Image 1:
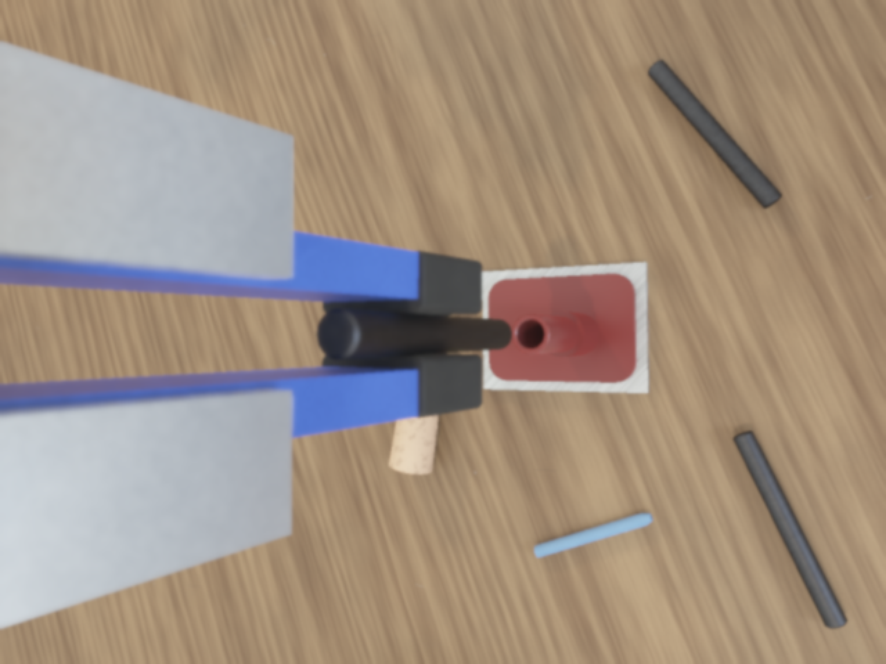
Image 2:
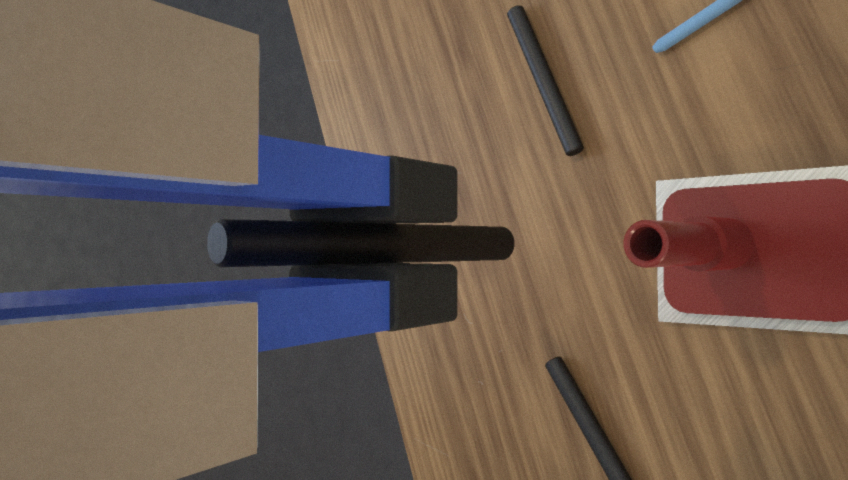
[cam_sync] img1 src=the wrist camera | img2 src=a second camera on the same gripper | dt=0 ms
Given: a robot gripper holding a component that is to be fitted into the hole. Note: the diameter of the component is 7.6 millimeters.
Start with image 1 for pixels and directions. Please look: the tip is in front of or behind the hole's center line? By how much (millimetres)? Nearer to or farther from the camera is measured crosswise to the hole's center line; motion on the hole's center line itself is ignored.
In front, 9.3 mm
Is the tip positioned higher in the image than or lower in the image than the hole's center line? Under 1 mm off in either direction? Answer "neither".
neither
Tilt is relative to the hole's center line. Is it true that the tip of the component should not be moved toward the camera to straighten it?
No
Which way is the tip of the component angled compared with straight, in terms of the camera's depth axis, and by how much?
Away from the camera, 2°
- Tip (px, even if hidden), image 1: (498, 334)
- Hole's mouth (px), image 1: (530, 334)
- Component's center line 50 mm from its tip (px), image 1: (400, 334)
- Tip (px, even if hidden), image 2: (502, 243)
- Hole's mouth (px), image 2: (644, 243)
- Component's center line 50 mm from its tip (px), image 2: (322, 243)
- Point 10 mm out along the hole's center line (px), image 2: (627, 243)
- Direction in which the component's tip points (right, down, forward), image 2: [0.72, 0.01, 0.70]
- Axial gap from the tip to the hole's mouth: 50.6 mm
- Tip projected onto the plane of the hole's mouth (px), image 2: (613, 243)
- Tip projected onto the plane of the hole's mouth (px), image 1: (558, 334)
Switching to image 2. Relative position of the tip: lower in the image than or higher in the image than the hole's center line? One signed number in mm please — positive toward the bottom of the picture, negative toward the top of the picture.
-0.1
